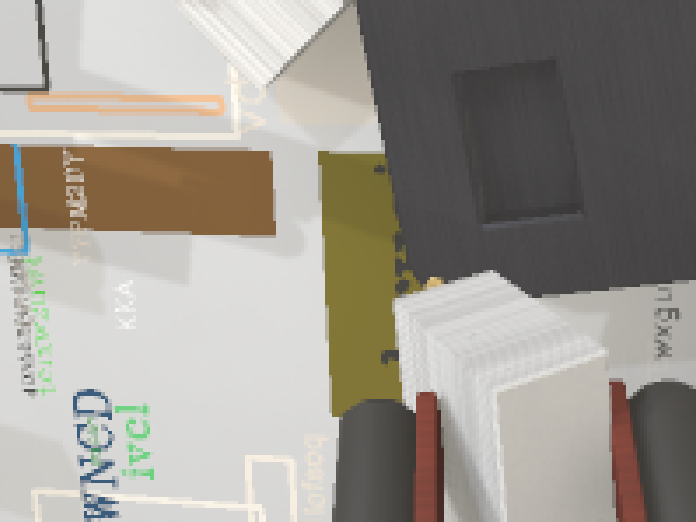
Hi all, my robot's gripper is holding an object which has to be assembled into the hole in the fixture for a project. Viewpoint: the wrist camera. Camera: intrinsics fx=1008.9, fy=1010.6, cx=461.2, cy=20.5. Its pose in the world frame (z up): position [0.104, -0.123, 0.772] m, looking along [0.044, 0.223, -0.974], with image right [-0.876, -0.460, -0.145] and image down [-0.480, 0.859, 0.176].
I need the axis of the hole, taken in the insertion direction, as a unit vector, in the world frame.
[0.00, 0.00, -1.00]
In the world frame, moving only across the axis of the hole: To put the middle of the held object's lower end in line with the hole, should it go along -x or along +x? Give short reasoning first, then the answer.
Move right ≈ -0.4 mm, along [-0.98, -0.21, 0.00]
Move farther from the camera ≈ -9.9 mm, along [-0.21, 0.98, 0.00]
x: -0.4 × -0.98 + -9.9 × -0.21 = 2.5 mm
Final answer: +x
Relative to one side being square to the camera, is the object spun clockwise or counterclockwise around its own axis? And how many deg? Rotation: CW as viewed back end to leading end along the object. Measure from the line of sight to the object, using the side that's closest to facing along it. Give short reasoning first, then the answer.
Across its leading end, its midline runs from (401, 391) to (498, 358)
Square to the camera, that would run from (414, 418) to (487, 332)
So it's rolled about 36° clockwise
Final answer: 36° clockwise
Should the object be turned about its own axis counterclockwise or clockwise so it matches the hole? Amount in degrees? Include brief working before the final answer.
Across its leading end, its midline runs from (401, 391) to (498, 358)
Matched to the hole, that would run from (402, 396) to (497, 354)
So it's rolled about 5° clockwise
Final answer: 5° counterclockwise
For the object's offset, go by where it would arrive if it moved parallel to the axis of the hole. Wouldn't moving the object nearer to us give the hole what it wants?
Yes
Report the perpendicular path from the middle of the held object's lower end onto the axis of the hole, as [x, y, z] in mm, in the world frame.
[2.4, -9.6, 0.0]
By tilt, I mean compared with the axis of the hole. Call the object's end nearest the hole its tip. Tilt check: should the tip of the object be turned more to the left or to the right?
right
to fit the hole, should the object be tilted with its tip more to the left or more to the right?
right
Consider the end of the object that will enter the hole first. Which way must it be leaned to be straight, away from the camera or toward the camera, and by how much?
Toward the camera, 14°
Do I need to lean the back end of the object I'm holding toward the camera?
No.
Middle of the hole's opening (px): (518, 145)
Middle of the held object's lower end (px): (451, 374)
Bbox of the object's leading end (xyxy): [391, 269, 505, 481]
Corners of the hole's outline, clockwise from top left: (455, 76), (555, 62), (580, 213), (482, 225)
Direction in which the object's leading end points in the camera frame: [-0.45, -0.11, 0.89]
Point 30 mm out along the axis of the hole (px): (502, 196)
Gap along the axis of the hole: 73.9 mm
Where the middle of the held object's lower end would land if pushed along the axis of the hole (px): (506, 190)
